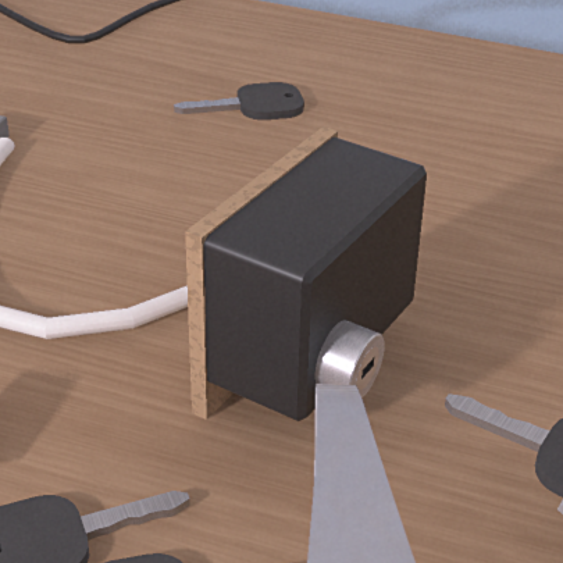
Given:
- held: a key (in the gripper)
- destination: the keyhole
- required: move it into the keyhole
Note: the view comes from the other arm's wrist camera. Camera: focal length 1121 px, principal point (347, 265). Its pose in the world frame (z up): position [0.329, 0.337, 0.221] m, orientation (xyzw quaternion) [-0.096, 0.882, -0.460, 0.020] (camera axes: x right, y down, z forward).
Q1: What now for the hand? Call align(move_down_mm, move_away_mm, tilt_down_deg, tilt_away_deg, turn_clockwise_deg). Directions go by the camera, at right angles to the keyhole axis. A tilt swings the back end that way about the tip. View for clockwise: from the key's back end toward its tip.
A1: align(0.1, 0.1, -1, 0, 0)
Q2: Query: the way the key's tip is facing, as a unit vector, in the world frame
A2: [0.94, -0.33, 0.01]
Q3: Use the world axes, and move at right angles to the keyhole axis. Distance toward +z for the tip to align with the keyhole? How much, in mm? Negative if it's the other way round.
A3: 0
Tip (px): (446, 399)
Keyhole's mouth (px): (367, 368)
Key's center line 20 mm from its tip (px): (517, 429)
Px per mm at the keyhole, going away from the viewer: 1.2
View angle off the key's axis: 75°
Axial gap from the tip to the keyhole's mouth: 23 mm
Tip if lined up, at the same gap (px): (446, 400)
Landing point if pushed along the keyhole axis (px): (367, 367)
